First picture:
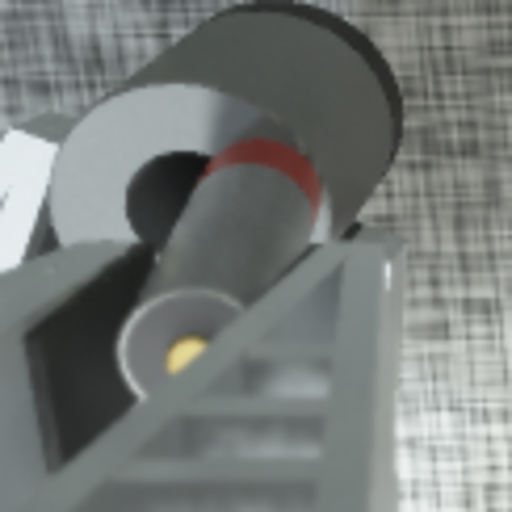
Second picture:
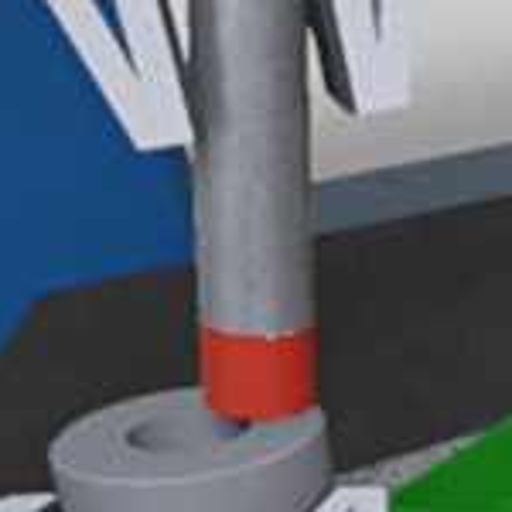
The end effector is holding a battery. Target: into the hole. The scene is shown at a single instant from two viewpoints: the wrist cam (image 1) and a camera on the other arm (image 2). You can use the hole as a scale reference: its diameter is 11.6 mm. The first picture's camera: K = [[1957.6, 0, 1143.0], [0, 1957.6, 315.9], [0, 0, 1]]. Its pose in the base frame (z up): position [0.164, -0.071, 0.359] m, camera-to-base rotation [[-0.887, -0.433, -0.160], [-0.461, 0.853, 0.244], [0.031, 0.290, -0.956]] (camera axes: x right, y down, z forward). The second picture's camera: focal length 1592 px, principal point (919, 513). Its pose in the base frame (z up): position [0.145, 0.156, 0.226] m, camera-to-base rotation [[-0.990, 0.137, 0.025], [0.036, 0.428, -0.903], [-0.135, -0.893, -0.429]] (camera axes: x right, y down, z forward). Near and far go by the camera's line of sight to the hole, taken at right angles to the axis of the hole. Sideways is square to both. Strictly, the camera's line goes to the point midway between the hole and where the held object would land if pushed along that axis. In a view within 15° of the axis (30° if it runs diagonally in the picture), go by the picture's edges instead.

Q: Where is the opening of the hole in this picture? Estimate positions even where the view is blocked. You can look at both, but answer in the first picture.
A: (190, 209)
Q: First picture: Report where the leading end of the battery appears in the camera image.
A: (262, 191)
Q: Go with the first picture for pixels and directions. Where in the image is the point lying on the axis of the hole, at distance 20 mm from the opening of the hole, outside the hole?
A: (122, 279)
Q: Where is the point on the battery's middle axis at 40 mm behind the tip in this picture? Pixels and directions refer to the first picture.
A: (202, 337)
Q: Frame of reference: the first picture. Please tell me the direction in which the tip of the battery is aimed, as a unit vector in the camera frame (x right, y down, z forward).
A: [-0.29, -0.34, 0.90]
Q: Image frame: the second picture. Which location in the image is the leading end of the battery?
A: (259, 404)
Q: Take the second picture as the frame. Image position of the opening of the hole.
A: (189, 429)
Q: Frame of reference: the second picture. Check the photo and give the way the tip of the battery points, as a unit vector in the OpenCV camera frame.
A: [-0.12, 0.92, 0.36]
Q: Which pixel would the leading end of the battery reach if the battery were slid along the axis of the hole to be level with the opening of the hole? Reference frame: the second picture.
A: (261, 411)
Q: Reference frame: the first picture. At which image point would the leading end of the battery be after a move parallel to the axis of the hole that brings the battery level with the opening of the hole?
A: (264, 189)
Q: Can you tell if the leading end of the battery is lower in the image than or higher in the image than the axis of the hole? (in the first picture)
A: Higher
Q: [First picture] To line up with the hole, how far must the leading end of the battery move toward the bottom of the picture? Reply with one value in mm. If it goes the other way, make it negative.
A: 1.7
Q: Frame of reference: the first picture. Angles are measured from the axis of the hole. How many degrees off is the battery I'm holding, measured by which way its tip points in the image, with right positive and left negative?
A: -8°
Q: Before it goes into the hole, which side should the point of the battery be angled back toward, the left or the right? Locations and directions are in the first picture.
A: It should be angled back toward the right.
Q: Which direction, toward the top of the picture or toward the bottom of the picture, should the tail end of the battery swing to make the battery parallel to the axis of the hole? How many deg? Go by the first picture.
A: 0 degrees
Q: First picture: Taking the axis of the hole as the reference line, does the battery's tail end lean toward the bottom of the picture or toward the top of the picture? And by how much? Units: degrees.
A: 0 degrees
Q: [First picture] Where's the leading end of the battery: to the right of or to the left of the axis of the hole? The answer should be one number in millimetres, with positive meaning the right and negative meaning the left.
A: 7.0
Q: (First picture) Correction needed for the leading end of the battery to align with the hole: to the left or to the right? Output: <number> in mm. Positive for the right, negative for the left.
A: -7.0
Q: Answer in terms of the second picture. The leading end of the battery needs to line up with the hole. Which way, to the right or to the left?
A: Left
